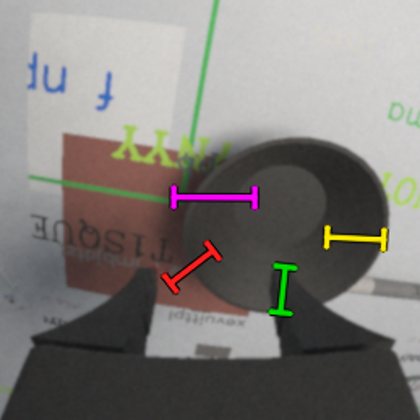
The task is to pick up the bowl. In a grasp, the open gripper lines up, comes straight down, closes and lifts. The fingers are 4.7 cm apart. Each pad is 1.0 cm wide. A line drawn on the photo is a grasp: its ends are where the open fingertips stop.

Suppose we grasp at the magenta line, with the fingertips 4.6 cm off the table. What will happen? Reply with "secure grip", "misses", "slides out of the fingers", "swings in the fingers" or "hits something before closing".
misses
